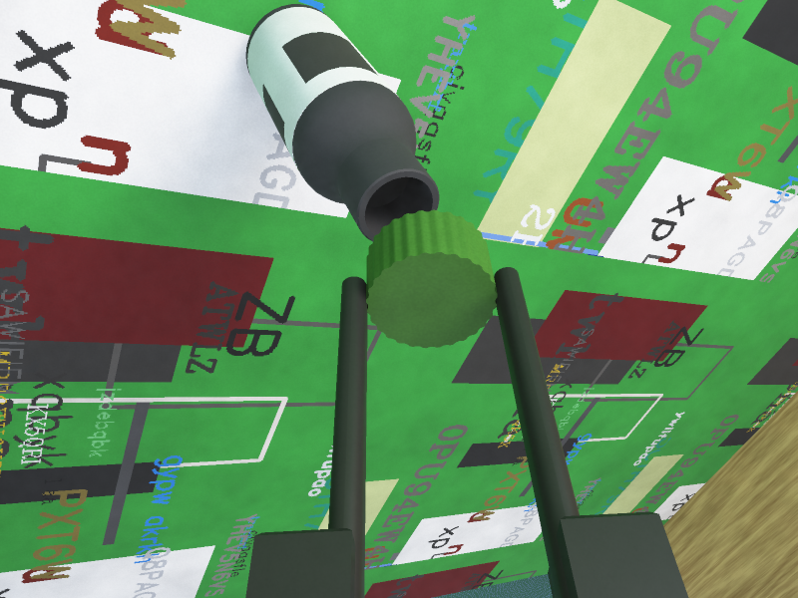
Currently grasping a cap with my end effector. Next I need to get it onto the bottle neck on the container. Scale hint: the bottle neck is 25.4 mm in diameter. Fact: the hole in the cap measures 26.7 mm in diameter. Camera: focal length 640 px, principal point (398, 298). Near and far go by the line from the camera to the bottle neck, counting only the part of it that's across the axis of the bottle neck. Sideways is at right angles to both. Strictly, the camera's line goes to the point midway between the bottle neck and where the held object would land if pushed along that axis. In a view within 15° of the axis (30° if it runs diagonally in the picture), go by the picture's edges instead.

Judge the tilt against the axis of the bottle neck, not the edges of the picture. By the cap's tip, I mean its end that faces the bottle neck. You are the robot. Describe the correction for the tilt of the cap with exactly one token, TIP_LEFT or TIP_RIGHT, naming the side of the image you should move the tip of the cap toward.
TIP_LEFT

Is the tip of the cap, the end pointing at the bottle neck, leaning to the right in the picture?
Yes

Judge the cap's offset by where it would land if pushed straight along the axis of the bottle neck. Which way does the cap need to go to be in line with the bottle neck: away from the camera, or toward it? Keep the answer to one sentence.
It needs to go toward the camera.

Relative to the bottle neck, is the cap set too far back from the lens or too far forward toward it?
Too far back from the lens, 3 mm.

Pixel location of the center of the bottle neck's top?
(399, 209)

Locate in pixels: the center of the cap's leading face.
(427, 260)

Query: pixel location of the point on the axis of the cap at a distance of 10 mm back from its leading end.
(430, 285)

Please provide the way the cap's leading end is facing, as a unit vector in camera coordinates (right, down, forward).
[-0.03, -0.68, 0.73]

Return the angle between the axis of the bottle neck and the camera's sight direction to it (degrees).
40

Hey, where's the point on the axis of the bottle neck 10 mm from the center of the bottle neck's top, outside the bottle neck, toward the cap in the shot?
(412, 228)

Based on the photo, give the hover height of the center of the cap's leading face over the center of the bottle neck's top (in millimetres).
20

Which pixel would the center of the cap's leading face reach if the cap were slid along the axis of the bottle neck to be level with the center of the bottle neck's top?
(400, 219)
